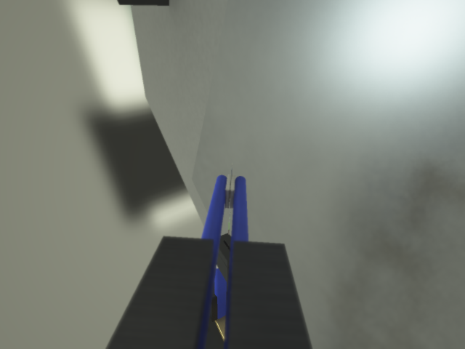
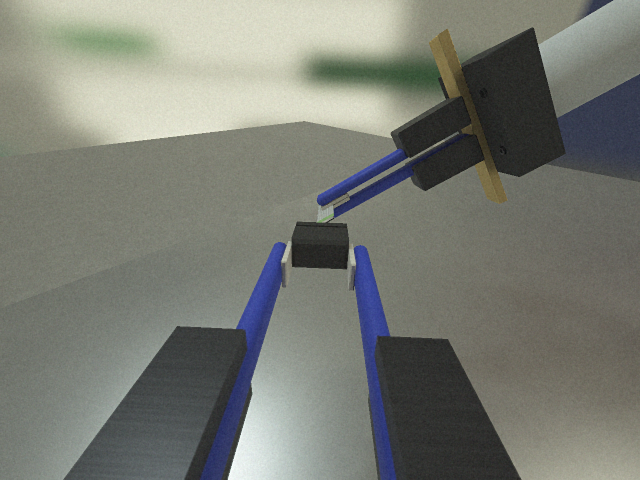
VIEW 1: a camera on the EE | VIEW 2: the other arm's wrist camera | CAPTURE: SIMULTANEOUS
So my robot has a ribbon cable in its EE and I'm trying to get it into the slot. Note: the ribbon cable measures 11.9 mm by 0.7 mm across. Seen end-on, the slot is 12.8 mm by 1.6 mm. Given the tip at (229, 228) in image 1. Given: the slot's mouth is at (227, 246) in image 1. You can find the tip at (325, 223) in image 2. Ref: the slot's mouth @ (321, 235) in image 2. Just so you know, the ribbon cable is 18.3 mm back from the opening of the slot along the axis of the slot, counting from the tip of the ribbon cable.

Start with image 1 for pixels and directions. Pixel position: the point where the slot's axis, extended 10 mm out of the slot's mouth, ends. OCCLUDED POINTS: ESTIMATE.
(228, 236)

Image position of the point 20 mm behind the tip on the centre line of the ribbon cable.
(230, 205)

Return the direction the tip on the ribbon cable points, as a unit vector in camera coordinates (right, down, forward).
[-0.04, 0.91, 0.41]

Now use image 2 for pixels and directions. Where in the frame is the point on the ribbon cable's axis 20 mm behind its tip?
(325, 213)

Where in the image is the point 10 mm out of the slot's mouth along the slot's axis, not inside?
(322, 228)

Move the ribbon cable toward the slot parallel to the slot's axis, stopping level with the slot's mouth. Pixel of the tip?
(324, 235)

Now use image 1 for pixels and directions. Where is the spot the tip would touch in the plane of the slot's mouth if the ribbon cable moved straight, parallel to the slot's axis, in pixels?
(228, 247)

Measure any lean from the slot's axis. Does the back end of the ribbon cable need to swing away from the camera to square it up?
No

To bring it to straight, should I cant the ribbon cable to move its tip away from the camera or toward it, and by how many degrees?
Tip away from the camera, 2°

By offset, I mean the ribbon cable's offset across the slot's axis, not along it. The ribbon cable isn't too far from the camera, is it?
No, it isn't.

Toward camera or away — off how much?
1.4 mm toward the camera.

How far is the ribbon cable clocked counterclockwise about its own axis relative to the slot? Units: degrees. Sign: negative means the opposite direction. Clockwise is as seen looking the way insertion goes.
-32

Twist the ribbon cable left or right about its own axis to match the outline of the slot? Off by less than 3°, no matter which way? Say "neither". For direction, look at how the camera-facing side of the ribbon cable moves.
Right
